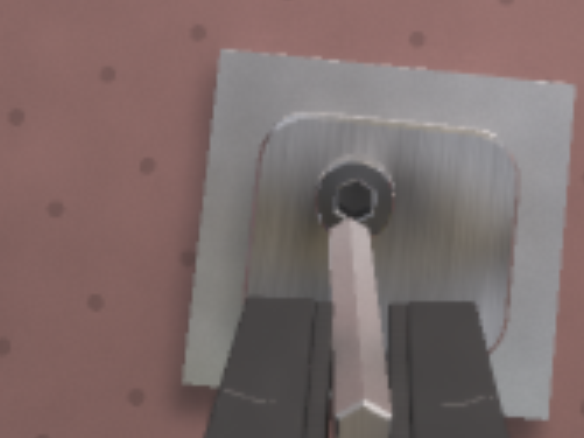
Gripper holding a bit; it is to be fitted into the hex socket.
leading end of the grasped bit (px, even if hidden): (348, 239)
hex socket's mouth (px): (354, 201)
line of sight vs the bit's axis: 21°
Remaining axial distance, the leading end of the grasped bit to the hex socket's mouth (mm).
Hard to tell when looking along the axis: about 21 to 43 mm. A look from the side would help.
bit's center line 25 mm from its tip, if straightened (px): (345, 277)
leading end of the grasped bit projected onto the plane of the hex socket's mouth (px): (351, 206)
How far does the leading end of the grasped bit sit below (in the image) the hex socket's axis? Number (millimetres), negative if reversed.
0.9
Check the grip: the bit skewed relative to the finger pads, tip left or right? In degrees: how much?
3° left
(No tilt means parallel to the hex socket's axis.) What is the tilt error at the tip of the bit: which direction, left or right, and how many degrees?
Left, 3°
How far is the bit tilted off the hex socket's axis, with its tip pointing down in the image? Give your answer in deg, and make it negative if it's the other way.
-10
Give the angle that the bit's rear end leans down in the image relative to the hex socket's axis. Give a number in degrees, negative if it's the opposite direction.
10
